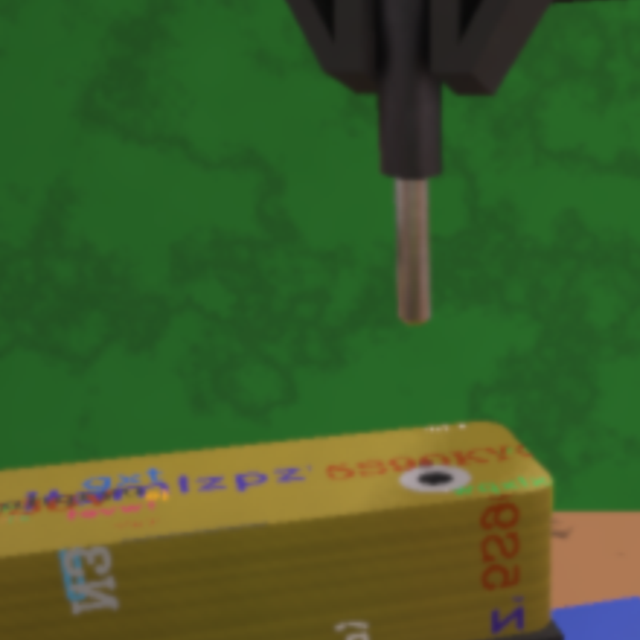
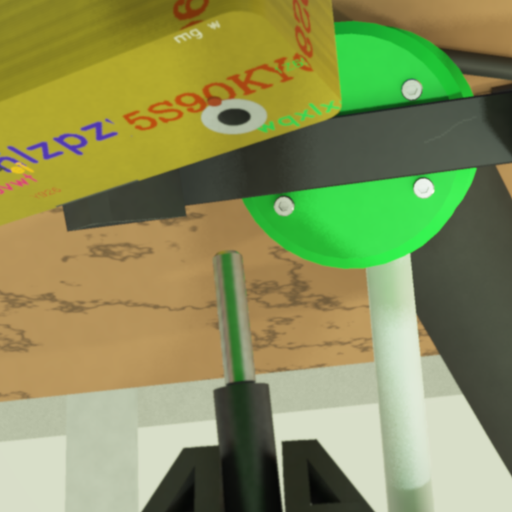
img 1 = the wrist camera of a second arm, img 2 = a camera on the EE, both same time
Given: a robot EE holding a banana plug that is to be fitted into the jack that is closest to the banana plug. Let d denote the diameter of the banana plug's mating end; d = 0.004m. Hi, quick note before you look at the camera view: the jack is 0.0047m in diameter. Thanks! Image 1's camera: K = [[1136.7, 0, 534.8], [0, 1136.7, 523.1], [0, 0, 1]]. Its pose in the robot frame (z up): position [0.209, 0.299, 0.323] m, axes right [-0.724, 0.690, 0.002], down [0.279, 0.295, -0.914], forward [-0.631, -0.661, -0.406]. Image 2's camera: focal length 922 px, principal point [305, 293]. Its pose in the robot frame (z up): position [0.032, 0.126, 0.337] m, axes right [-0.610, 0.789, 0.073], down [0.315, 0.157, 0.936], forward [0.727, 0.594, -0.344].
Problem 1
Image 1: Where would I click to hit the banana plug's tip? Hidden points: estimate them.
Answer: [414, 320]
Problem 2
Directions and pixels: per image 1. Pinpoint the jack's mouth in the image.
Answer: [435, 478]
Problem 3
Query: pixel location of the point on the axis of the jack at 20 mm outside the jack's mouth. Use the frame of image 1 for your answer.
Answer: [429, 327]
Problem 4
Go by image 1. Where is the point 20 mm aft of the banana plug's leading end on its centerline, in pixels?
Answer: [411, 153]
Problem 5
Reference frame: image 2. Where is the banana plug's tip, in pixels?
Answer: [226, 253]
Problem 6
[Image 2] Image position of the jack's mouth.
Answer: [234, 116]
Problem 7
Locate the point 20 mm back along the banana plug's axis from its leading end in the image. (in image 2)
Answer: [242, 403]
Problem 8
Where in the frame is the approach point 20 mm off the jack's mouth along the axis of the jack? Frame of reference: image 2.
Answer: [241, 248]
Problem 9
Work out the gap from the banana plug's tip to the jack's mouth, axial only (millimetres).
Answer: 20.7
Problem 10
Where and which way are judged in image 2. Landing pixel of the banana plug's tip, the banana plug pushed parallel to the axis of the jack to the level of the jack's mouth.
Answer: [220, 117]
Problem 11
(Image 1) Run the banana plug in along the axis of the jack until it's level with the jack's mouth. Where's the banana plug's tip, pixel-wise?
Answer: [421, 477]
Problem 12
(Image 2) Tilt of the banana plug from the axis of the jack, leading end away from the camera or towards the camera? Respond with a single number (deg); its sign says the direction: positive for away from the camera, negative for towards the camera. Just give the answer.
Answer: -6
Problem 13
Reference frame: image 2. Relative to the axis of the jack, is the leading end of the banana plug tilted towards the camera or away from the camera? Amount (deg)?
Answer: 6° towards
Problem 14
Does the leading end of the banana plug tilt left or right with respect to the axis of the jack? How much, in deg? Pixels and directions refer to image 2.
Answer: 3° left
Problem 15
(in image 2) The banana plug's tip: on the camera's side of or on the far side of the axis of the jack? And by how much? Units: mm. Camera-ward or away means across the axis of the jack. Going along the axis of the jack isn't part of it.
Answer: 0.1 mm to the camera's side
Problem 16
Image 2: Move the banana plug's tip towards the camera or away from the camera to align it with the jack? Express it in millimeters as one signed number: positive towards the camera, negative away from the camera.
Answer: -0.1
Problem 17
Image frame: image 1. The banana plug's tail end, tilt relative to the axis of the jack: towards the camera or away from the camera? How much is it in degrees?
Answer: 7° towards
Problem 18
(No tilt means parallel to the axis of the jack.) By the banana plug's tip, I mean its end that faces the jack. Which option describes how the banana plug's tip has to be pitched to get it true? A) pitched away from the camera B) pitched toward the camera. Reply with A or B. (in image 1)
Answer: B
